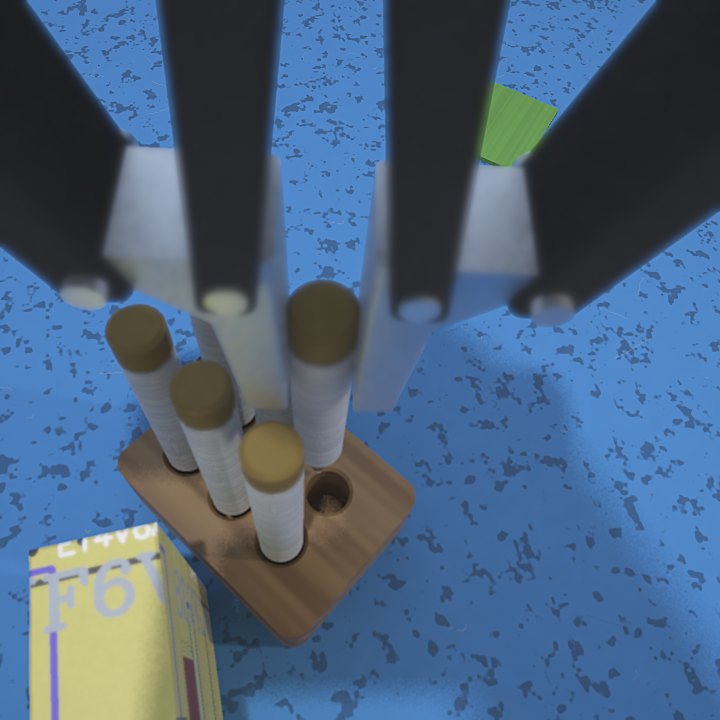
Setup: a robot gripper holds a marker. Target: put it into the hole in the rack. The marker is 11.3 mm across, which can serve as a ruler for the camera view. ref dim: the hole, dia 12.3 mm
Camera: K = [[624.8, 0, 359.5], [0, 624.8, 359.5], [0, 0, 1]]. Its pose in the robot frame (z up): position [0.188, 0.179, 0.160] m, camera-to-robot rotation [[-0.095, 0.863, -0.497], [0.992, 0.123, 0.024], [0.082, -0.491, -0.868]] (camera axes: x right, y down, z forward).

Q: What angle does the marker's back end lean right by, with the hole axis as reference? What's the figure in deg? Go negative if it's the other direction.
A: -0.5

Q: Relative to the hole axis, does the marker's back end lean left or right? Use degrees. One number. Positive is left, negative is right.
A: 0.5

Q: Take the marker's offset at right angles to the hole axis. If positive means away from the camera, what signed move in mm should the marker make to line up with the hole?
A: -4.6 mm

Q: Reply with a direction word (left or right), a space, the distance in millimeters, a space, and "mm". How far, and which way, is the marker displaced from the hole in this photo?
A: left 3.2 mm

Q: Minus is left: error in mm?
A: -3.2 mm

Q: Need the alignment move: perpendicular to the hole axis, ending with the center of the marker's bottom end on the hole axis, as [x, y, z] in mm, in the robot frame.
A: [4.5, 3.3, 0.0]

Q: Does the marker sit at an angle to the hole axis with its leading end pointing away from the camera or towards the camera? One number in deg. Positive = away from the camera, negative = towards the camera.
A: 3.9

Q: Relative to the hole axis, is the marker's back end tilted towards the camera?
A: Yes

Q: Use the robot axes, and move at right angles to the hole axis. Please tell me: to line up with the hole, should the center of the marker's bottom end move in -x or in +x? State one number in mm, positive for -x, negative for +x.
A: -4.5

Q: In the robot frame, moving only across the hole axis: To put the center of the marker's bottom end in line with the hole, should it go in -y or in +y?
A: +y

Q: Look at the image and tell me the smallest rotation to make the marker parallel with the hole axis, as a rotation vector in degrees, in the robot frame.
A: [0, -4, 0]

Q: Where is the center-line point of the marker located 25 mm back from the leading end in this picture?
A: [318, 442]

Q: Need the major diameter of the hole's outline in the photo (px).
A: 45

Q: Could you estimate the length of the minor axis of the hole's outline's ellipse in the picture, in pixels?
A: 43

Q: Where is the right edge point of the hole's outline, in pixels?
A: [349, 493]

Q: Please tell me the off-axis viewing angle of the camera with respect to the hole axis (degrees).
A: 17.7

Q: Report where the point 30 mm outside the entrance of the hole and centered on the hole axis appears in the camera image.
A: [332, 451]

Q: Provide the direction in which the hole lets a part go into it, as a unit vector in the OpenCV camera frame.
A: [-0.08, 0.49, 0.87]

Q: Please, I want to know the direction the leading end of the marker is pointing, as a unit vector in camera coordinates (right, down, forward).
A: [-0.07, 0.43, 0.90]

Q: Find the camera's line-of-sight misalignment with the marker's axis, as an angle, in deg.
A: 15.5

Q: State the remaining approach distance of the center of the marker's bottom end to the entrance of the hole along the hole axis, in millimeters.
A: 2.4 mm

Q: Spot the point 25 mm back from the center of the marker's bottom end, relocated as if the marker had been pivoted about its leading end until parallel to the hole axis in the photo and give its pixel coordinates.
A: [320, 436]

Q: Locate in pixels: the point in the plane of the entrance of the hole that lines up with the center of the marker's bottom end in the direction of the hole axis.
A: [317, 474]

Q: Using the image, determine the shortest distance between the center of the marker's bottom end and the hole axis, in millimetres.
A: 5.6
